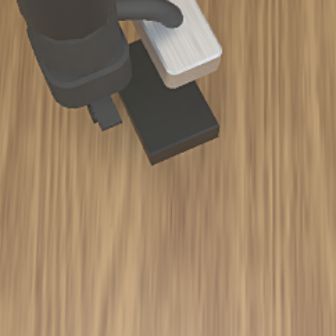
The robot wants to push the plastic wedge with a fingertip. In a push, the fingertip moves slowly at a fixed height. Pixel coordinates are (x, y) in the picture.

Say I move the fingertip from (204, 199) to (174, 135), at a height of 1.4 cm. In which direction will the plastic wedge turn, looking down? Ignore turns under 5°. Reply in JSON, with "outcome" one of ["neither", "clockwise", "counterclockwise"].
{"outcome": "neither"}
